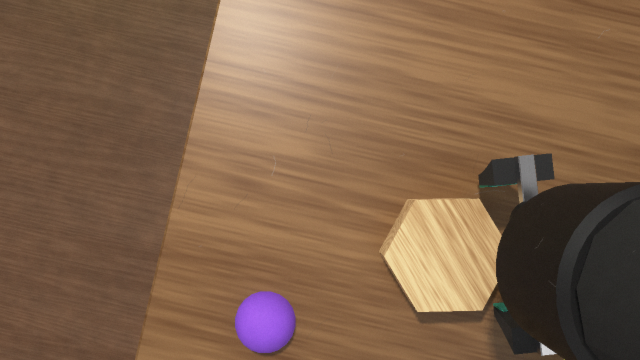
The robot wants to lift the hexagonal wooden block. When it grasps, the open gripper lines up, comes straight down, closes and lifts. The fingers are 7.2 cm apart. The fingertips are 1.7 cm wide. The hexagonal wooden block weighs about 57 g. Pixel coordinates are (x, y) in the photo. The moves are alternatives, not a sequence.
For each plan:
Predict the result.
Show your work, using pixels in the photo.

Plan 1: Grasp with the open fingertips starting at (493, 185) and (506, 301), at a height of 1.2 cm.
Way in: clear.
The fingers overlap it by 1.3 cm from their tips.
They meet a corner or a slope.
That's too steep for friction to hold.
Answer: It slips out as the fingers close.

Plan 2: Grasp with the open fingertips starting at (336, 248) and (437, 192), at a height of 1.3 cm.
Way in: a finger hits the hexagonal wooden block at (448, 199).
Answer: A finger hits the hexagonal wooden block on the way in.
